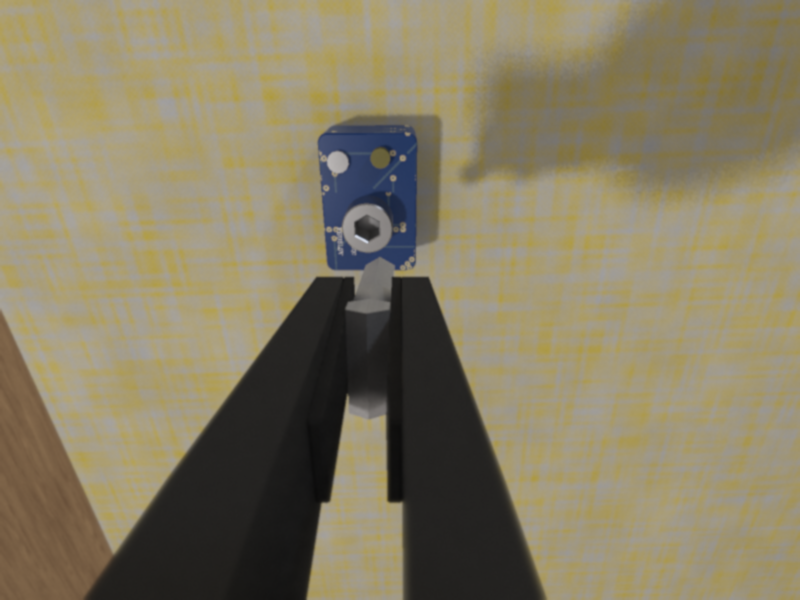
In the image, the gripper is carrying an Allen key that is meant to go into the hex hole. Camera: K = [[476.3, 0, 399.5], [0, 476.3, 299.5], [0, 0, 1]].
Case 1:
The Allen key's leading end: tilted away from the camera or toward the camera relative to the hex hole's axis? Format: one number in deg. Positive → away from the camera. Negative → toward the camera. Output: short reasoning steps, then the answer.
If it were straight, the Allen key would be seen about 23° from end-on
It's seen about 13° from end-on
Its rear end leans 23 - 13 = 10° toward the camera, so its leading end points away from the camera
=> 10
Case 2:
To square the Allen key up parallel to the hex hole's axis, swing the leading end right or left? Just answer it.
Left
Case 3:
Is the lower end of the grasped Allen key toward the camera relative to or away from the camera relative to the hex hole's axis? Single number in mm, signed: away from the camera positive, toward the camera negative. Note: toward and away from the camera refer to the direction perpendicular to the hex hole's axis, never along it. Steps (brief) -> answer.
Leading end at (380, 272), hex hole at (367, 228)
Gap along the axis ≈ 36.2 mm
Pushed straight in, it lands at (384, 227)
Its miss has a component of 3.7 px toward the camera
Scale that way ≈ 3.04 px/mm
Offset = 3.7 / 3.04 = 1.2 mm
=> -1.2
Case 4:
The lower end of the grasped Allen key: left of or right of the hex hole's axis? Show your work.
Leading end at (380, 272), hex hole at (367, 228)
Gap along the axis ≈ 36.2 mm
Pushed straight in, it lands at (384, 227)
Its miss has a component of 16.9 px right
Scale that way ≈ 3.17 px/mm
Offset = 16.9 / 3.17 = 5.3 mm
=> Right
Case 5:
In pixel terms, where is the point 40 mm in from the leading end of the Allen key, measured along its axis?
(369, 326)
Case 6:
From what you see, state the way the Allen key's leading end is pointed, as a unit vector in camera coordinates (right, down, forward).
[0.01, -0.28, 0.96]
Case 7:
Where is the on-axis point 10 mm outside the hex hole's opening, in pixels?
(365, 239)
